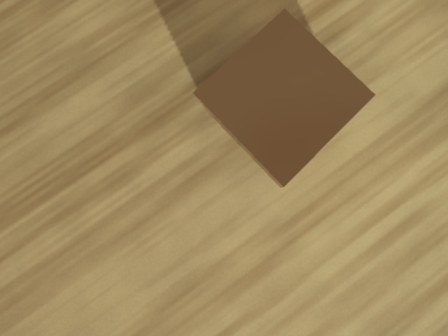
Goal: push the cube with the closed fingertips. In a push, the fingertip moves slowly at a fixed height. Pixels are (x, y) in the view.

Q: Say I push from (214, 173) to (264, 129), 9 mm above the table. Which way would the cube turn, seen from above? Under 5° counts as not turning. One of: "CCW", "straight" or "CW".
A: straight
